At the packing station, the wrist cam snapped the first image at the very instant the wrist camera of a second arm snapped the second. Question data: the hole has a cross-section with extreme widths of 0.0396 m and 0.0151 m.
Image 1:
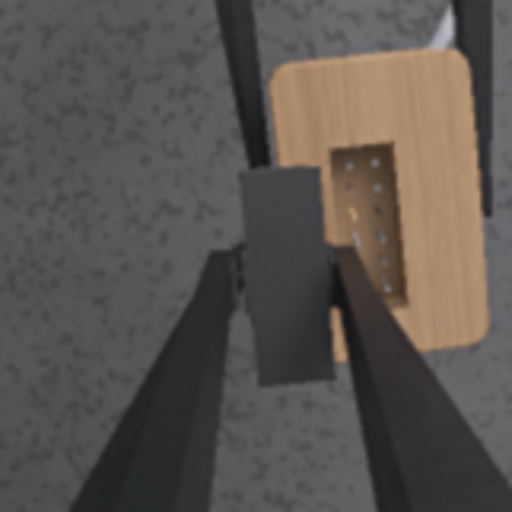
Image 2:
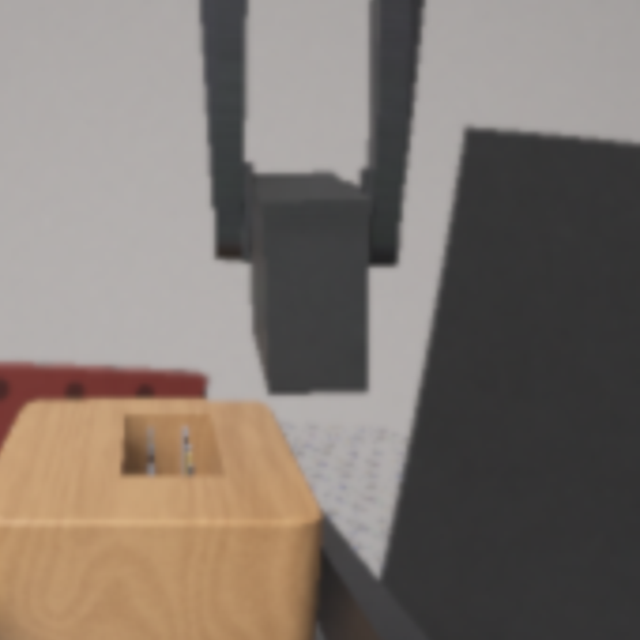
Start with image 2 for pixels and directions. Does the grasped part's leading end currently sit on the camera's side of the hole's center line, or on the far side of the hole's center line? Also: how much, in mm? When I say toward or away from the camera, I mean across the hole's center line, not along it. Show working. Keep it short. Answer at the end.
Image 2: leading end at (304, 358), hole at (170, 441)
Image 1: leading end at (279, 257), hole at (369, 230)
Let g be the gap along the axis, d the offset away from image 2's camera, and s the offset to the right in image 2
s ≈ 21.2 mm
In image 2 it looks 13.3 mm out along the axis: 0.97 g + 0.25 d - 0.02 s = 13.3
In image 1 it looks -4.6 mm out along the axis: 0.23 g + 0.85 d - 0.47 s = -4.6
Solving: g = 13.5 mm, d = 2.7 mm
Answer: far side, 2.7 mm

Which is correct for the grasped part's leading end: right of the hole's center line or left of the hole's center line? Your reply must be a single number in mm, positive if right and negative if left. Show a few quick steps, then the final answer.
Leading end at (304, 358), hole at (170, 441)
Gap along the axis ≈ 13.5 mm
Pushed straight in, it lands at (301, 440)
Its miss has a component of 131.4 px right
Scale that way ≈ 6.19 px/mm
Offset = 131.4 / 6.19 = 21.2 mm
Answer: 21.2

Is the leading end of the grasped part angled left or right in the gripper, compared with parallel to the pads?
right

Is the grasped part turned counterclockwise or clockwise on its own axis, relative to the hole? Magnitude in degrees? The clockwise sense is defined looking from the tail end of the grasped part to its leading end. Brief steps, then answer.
Across its leading end, its midline runs from (259, 360) to (349, 357)
Matched to the hole, that would run from (259, 360) to (348, 356)
So it's rolled about 2° clockwise
Answer: clockwise, 2 degrees

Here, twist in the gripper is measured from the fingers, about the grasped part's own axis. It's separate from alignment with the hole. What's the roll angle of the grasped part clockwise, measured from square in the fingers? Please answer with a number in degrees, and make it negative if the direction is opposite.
-2

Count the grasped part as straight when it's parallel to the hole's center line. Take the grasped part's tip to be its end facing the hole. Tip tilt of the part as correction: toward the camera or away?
As correction, the tip should be tilted 5° toward the camera.

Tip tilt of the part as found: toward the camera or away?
As found, the tip is tilted 5° away from the camera.

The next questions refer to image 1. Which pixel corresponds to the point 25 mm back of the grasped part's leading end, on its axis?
(288, 276)

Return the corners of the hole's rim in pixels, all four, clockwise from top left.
(328, 148), (393, 141), (408, 308), (345, 316)

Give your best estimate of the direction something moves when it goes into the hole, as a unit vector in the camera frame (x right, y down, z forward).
[-0.02, -0.19, 0.98]

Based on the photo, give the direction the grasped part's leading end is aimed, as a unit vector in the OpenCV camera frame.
[-0.07, -0.10, 0.99]

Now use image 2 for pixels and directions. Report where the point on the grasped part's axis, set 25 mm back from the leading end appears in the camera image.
(301, 203)

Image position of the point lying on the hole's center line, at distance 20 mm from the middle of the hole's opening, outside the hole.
(170, 317)

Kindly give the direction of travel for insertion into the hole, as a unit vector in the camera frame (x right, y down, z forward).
[0.00, 0.95, 0.30]

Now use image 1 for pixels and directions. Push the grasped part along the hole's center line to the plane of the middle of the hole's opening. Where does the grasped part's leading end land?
(278, 244)

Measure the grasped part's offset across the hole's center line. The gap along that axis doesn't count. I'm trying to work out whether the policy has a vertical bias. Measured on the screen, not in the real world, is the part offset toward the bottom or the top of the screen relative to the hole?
Bottom

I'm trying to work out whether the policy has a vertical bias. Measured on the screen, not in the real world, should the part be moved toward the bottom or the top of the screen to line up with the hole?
Top
